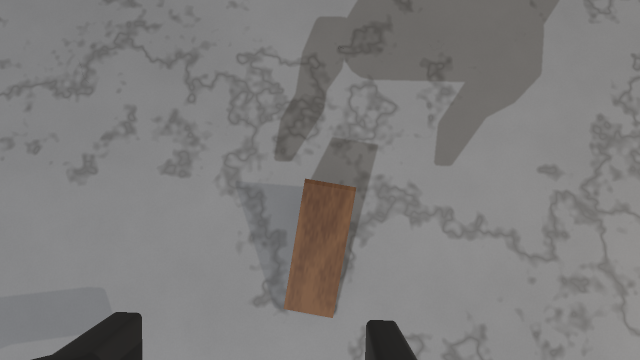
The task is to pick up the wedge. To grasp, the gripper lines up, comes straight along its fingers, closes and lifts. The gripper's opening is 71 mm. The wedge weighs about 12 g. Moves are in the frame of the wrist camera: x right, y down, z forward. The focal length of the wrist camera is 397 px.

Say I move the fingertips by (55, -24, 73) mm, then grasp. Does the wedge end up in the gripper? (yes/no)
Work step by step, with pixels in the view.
Open fingertips: (316, 234) and (458, 238)
Their height above the table: 6 mm
Way in: a finger hits the wedge at (314, 219).
Answer: no

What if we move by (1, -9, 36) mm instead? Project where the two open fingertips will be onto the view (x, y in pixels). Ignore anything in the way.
(182, 284) and (356, 289)

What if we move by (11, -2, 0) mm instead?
(175, 335) and (398, 342)
